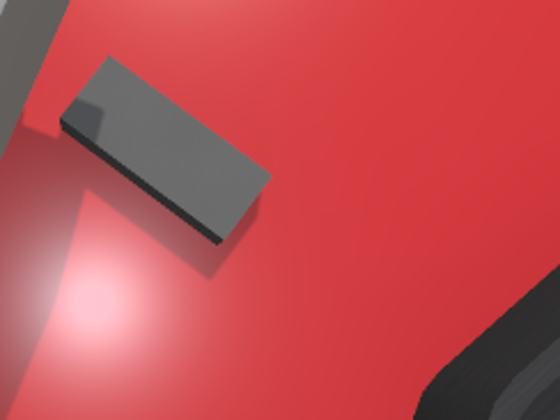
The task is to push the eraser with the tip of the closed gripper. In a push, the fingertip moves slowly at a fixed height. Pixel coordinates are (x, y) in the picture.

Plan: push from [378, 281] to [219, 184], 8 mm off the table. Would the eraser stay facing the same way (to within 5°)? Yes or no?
Yes
